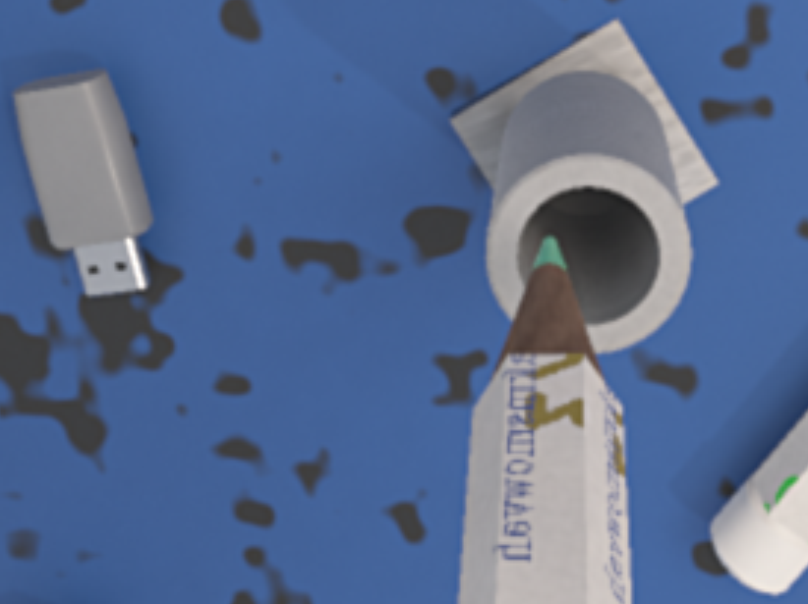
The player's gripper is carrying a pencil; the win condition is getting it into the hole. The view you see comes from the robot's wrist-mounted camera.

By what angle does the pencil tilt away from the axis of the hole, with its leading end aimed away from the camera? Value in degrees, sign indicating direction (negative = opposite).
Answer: -16
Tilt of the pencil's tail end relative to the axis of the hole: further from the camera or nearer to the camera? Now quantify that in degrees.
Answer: 16° further
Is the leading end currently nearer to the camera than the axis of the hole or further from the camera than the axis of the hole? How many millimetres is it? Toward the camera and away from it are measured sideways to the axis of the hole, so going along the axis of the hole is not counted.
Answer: 3.5 mm nearer
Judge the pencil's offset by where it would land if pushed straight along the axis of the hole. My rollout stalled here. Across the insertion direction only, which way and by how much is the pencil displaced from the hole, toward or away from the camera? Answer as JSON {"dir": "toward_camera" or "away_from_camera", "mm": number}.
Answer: {"dir": "toward_camera", "mm": 3.5}
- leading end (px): (549, 242)
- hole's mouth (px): (588, 256)
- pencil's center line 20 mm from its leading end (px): (547, 390)
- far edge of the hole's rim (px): (588, 325)
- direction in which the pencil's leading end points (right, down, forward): [0.00, -0.38, 0.92]
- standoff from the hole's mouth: 7.6 mm
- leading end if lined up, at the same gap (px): (589, 282)
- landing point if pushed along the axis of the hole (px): (550, 218)
